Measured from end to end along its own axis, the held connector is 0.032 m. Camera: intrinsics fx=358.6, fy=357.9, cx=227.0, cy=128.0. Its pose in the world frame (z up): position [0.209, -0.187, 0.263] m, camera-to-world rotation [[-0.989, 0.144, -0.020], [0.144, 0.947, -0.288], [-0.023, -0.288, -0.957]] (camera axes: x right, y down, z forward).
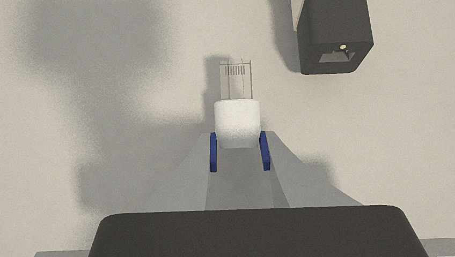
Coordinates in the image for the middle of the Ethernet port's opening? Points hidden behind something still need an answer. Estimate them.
(336, 57)

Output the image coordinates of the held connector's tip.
(234, 62)

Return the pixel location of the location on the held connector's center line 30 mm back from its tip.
(238, 141)

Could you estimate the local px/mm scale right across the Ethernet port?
2.7

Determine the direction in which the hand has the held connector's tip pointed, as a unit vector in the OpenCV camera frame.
[-0.04, -1.00, 0.07]

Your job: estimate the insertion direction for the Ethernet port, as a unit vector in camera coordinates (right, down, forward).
[-0.03, -0.96, 0.29]

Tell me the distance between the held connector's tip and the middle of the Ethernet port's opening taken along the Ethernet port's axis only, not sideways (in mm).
1 mm

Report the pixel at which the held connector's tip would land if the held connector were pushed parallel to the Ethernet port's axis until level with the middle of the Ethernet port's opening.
(234, 60)

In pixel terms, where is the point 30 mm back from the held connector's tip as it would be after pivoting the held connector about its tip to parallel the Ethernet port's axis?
(238, 138)

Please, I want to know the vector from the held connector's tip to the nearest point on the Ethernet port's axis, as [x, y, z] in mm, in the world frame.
[-38.4, 4.3, -0.9]

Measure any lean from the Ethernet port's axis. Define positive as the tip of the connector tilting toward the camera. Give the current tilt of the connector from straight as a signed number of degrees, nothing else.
12

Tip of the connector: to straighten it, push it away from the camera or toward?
Away

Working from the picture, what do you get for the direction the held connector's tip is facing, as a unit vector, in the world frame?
[-0.10, -0.97, 0.22]

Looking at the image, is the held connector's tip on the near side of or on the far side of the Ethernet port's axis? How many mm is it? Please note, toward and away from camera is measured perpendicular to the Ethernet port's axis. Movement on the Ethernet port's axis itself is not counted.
Near side, 8 mm

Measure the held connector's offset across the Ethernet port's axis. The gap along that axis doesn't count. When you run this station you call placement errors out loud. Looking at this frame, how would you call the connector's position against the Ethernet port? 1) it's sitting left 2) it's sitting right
1
